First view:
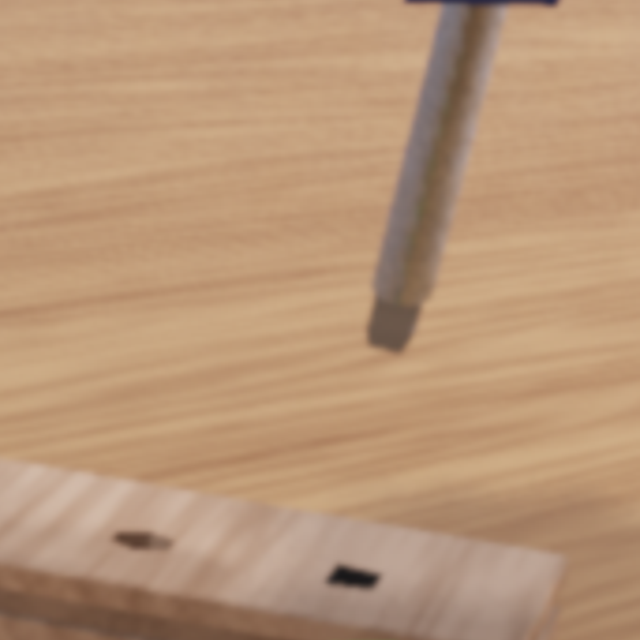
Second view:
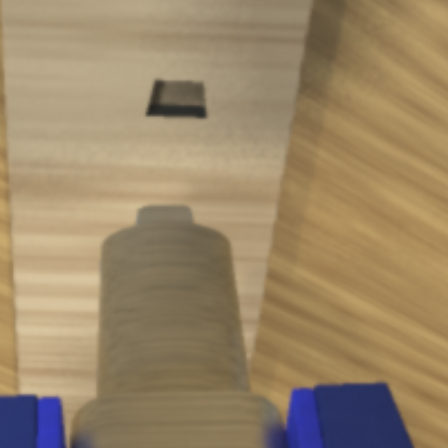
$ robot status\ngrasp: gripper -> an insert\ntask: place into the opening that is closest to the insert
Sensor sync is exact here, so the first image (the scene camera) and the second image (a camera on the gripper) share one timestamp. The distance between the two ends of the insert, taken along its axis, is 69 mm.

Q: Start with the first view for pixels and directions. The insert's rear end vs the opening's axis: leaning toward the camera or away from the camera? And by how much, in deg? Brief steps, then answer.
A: If it were straight, the insert would be seen about 76° from end-on
It's seen about 76° from end-on
Its rear end leans 76 - 76 = 0°
Answer: 0°
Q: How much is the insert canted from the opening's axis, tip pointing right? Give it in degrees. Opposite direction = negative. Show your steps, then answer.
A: Tip at (387, 345)
30 mm back along its center line: (458, 70)
If it were straight, that would be at (425, 64)
The difference has a component of 32.9 px right
At about 9.68 px/mm, that's 32.9 / 9.68 = 3.4 mm
Its rear end leans asin(3.4 / 30) = 7° that way, so its tip points left
Answer: -7
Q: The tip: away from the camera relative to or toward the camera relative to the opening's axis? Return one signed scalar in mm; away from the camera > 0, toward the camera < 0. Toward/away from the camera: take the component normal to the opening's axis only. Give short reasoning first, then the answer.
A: The first view: tip at (387, 345), opening at (354, 577)
The second view: tip at (164, 218), opening at (177, 99)
Let g be the gap along the axis, d the offset away from the first view's camera, and s the offset to the right in the first view
s ≈ 0.2 mm
In the first view it looks 25.0 mm out along the axis: 0.95 g + 0.3 d = 25.0
In the second view it looks -2.4 mm across the axis (right is positive): -1.0 d - 0.02 s = -2.4
Solving: g = 25.6 mm, d = 2.4 mm
Answer: +2.4
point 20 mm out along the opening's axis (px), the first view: (378, 400)
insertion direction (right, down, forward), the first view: [-0.10, 0.92, 0.37]
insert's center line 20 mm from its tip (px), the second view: (169, 321)
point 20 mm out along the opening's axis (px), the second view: (183, 190)
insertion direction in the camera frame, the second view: [-0.01, -0.73, 0.69]
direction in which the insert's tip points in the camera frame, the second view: [-0.01, -0.64, 0.77]
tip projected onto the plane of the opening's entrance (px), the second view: (159, 99)
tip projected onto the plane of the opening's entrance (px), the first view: (357, 571)
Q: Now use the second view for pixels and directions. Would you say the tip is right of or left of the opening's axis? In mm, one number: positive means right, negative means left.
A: -2.4
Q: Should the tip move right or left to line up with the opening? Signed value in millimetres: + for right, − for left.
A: +2.4
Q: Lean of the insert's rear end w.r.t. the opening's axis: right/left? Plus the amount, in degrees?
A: 0°
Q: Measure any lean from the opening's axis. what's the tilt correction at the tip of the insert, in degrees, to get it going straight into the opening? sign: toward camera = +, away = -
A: +7°
